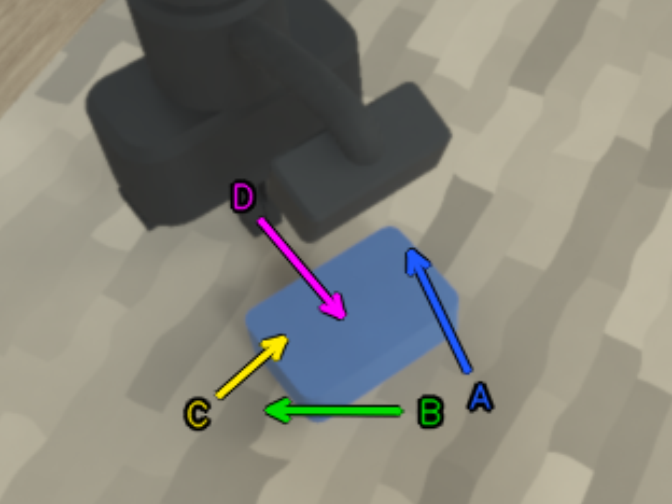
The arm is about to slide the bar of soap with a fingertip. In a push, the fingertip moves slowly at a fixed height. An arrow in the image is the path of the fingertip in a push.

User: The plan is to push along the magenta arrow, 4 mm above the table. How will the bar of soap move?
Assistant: It slides along with almost no turn.
